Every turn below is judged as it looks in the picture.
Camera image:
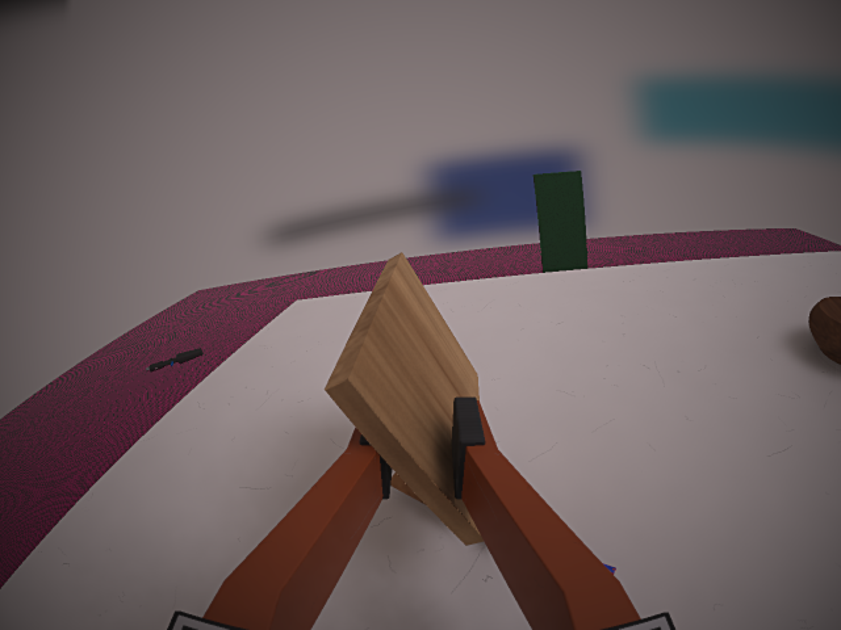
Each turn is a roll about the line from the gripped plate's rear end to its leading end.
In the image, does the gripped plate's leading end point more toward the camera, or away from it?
Away
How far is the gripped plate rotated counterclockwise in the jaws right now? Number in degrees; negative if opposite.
31
